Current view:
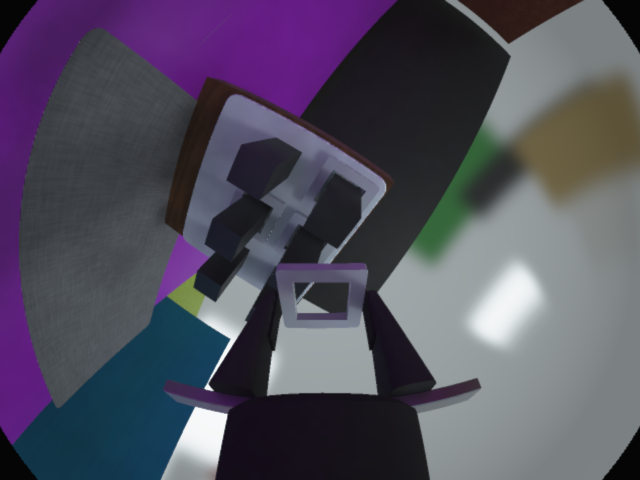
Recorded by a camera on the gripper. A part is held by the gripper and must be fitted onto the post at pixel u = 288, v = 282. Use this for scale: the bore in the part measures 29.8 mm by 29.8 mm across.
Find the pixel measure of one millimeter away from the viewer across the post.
1.1
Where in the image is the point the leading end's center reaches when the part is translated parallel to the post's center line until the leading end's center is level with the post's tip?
(327, 272)
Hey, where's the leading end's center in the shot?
(321, 295)
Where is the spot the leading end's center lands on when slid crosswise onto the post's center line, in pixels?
(278, 304)
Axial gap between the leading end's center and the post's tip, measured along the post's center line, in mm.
23 mm
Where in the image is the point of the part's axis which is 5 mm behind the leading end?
(321, 301)
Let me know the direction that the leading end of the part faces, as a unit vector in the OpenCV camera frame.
[0.00, -0.51, 0.86]
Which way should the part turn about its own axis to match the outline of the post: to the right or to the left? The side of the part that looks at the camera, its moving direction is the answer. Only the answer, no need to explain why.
Right
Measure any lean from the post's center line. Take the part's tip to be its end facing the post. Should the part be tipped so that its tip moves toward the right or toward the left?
Its tip should move toward the right.
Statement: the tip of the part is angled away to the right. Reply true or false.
false
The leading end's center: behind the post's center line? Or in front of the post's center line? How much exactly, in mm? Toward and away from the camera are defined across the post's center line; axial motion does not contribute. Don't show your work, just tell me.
20 mm in front
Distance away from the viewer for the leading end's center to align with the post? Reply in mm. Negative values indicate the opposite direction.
+20
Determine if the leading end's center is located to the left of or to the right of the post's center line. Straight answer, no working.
Right
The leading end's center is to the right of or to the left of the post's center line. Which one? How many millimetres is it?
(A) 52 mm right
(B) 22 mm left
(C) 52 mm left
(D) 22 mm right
D
